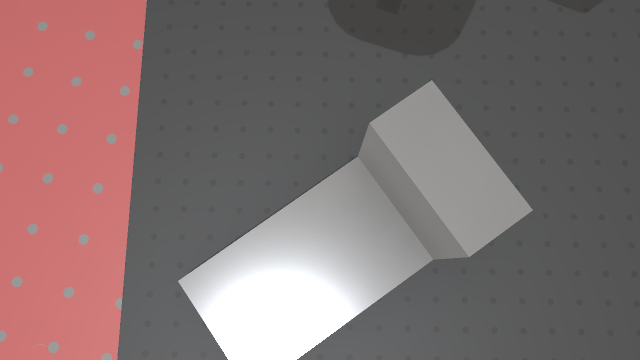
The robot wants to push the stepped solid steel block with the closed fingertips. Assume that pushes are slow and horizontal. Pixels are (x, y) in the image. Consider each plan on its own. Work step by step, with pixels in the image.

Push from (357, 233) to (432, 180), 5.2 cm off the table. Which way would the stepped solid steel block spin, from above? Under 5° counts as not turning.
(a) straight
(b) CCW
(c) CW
Center of mass: (370, 224)
The line of the push goes through the center of mass.
That leaves almost no lever to turn it.
Answer: a

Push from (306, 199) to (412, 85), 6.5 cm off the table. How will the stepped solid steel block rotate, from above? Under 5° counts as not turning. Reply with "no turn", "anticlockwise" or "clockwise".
Center of mass: (370, 224)
Looking along the push, its line passes 2.3 cm left of the center of mass.
Pushing on the left turns it clockwise.
Answer: clockwise

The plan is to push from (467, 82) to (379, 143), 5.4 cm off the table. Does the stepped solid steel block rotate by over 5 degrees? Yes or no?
Center of mass: (370, 224)
Looking along the push, its line passes 2.3 cm right of the center of mass.
Pushing on the right turns it counterclockwise.
Answer: Yes

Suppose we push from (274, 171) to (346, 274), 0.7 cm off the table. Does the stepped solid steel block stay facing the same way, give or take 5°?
Center of mass: (370, 224)
Looking along the push, its line passes 2.0 cm right of the center of mass.
Pushing on the right turns it counterclockwise.
Answer: No

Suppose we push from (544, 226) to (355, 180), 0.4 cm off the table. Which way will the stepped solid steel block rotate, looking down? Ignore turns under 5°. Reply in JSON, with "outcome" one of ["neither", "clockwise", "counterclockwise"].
Center of mass: (370, 224)
Looking along the push, its line passes 2.0 cm right of the center of mass.
Pushing on the right turns it counterclockwise.
Answer: {"outcome": "counterclockwise"}

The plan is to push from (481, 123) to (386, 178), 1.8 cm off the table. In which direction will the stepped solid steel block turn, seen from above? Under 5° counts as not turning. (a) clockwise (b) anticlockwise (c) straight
Center of mass: (370, 224)
Looking along the push, its line passes 1.4 cm right of the center of mass.
Pushing on the right turns it counterclockwise.
Answer: b

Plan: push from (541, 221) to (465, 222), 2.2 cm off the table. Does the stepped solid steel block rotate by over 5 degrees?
Center of mass: (370, 224)
The line of the push goes through the center of mass.
That leaves almost no lever to turn it.
Answer: No
